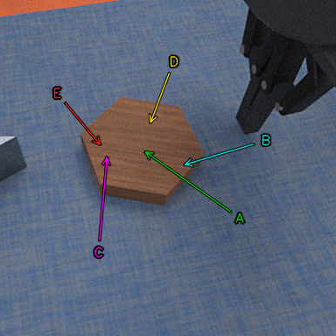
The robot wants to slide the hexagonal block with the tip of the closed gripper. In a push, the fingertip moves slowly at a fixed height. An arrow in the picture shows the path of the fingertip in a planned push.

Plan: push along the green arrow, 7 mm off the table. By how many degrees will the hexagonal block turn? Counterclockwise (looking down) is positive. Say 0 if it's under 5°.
0

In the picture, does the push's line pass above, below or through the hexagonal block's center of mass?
Through it

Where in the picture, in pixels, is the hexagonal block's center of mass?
(141, 149)

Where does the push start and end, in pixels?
From (230, 211) to (145, 152)
